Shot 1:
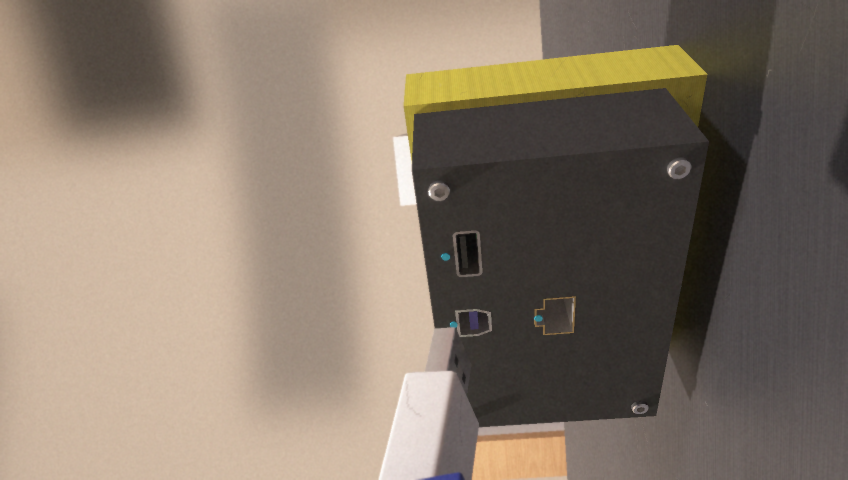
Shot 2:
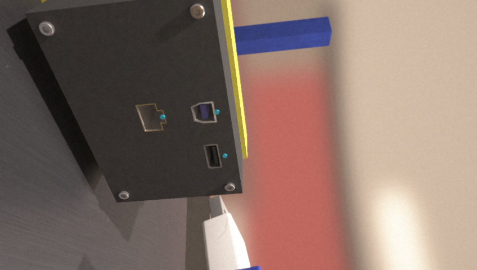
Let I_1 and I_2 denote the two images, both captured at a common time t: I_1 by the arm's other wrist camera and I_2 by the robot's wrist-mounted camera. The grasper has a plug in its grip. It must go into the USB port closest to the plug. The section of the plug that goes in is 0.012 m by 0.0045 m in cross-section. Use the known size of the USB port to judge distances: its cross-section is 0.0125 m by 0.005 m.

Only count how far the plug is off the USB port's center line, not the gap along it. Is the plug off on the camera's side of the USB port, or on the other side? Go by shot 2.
the camera's side
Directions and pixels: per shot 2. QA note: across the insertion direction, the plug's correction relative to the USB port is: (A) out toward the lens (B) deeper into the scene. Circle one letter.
B
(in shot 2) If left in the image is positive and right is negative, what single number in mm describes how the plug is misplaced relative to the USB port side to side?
-4.4 mm
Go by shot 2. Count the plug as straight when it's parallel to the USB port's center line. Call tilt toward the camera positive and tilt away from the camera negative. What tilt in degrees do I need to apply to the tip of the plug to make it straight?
+6.4°
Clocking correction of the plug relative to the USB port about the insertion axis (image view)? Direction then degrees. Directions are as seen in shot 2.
CW 11.2 deg
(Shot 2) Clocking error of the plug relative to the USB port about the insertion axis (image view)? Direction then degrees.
CCW 11.2 deg
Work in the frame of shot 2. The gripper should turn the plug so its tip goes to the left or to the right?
So the tip goes to the right.
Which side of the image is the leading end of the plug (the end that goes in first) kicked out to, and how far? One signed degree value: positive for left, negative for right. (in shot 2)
9.7°
